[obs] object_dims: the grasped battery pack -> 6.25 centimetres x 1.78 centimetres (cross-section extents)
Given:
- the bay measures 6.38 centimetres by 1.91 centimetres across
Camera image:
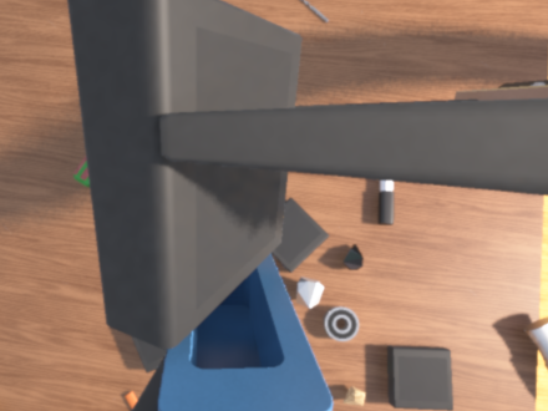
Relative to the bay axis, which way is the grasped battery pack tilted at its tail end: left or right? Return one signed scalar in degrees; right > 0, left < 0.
1
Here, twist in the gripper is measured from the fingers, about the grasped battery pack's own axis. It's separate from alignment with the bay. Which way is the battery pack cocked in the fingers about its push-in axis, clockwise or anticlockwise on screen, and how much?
clockwise, 31°
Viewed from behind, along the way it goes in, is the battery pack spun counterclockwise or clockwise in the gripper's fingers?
clockwise
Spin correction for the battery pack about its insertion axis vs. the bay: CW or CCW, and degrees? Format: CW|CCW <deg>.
CCW 31
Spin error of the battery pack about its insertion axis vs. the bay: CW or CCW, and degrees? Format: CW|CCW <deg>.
CW 31
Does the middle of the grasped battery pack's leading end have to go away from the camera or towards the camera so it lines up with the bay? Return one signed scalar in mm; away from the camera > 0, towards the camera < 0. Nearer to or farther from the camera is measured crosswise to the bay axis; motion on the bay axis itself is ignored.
0.2
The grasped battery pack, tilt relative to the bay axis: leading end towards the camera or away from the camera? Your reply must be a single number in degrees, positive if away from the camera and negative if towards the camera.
3
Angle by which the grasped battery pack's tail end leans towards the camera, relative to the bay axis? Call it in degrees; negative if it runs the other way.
3
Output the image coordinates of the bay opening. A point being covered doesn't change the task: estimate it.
(229, 290)
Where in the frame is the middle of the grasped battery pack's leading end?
(212, 275)
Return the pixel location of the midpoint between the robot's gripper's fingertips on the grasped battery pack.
(177, 126)
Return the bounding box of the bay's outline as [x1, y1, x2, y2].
[189, 247, 287, 369]
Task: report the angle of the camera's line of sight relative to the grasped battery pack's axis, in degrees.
61°
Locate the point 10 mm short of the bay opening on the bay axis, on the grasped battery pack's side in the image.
(230, 256)
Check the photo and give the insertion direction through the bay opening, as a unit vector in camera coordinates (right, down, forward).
[-0.02, 0.94, 0.35]
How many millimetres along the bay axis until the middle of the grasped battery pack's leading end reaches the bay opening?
4.6 mm
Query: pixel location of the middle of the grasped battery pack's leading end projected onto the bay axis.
(229, 274)
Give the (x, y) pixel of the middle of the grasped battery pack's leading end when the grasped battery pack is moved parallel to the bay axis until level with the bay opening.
(212, 290)
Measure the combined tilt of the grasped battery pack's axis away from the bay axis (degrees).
3°
